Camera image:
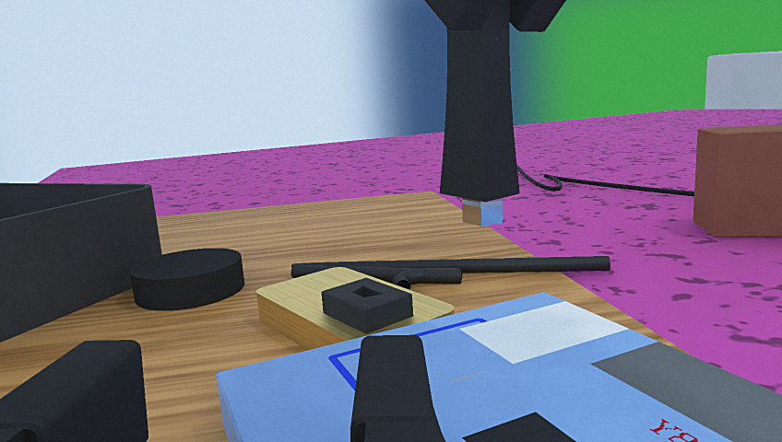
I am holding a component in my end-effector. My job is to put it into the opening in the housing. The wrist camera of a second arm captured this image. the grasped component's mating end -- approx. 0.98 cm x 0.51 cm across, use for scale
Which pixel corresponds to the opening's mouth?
[365, 291]
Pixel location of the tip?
[479, 222]
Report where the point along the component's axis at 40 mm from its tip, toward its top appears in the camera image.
[478, 44]
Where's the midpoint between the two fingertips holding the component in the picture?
[478, 6]
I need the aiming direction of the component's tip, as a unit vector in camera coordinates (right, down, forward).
[0.04, 0.97, 0.24]
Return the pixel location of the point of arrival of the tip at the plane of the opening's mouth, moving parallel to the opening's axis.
[482, 316]
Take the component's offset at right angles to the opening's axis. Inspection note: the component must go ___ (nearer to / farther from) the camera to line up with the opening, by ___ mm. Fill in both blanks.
Farther from, 21.8 mm
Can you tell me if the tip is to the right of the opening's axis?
Yes
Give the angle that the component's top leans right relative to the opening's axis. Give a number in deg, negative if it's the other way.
1
